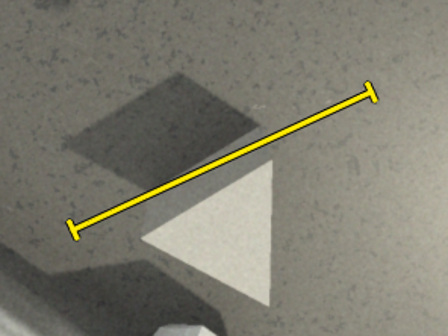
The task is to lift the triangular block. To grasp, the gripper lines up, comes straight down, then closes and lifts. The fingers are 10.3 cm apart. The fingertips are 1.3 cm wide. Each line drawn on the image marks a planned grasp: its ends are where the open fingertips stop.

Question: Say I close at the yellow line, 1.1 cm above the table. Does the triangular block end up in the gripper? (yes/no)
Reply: yes
